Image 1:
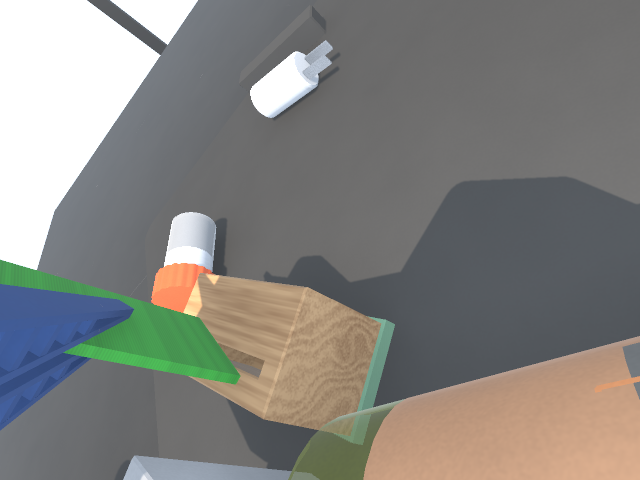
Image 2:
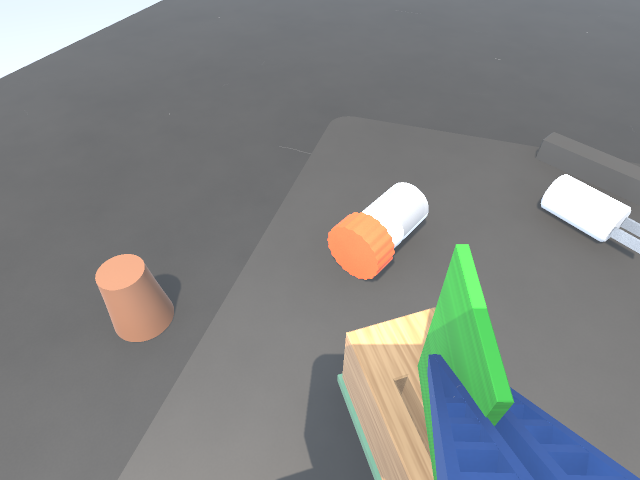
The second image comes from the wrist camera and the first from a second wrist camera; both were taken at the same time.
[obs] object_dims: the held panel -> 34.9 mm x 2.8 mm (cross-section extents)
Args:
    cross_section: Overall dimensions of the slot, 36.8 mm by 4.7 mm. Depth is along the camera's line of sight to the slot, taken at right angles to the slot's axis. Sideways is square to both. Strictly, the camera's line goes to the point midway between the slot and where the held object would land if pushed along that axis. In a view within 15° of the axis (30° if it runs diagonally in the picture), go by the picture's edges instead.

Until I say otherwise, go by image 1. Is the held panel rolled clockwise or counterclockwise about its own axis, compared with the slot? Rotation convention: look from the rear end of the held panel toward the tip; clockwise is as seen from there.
Clockwise
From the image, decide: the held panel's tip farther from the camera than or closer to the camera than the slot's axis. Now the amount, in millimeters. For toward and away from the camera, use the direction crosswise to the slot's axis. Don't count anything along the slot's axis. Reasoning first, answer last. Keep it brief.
Image 1: tip at (216, 347), slot at (227, 354)
Image 2: tip at (429, 420), slot at (428, 432)
Let g be the gap along the axis, d the offset away from image 1's camera, and s the offset downward in image 1
s ≈ -1.1 mm
In image 1 it looks 3.9 mm out along the axis: 0.84 g + 0.54 d = 3.9
In image 2 it looks -1.1 mm across the axis (right is positive): -0.84 d - 0.54 s = -1.1
Solving: g = 3.3 mm, d = 2.0 mm
Final answer: Farther, 2.0 mm
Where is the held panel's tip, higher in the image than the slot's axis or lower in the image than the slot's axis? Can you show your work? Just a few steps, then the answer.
Tip at (216, 347), slot at (227, 354)
Gap along the axis ≈ 3.4 mm
Pushed straight in, it lands at (225, 350)
Its miss has a component of 3.6 px up in the image
Scale that way ≈ 3.35 px/mm
Offset = 3.6 / 3.35 = 1.1 mm
Final answer: Higher
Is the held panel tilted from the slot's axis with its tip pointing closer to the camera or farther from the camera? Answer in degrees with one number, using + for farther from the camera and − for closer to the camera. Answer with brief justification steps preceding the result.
If it were straight, the held panel would be seen about 59° from end-on
It's seen about 58° from end-on
Its rear end leans 59 - 58 = 1° closer to the camera, so its tip points farther from the camera
Final answer: 1
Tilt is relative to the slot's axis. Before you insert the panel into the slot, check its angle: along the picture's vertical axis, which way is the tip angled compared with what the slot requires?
Up
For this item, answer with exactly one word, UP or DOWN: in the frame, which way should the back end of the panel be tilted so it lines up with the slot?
UP
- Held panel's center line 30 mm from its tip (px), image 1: (121, 324)
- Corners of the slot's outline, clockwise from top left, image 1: (203, 337), (263, 360), (257, 377), (197, 350)
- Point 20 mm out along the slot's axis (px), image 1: (169, 337)
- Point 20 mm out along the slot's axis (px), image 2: (442, 405)
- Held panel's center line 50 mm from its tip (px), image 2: (468, 338)
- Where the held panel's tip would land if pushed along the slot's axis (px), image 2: (427, 424)
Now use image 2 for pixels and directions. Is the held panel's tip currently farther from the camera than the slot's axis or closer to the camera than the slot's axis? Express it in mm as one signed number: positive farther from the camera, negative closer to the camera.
2.0
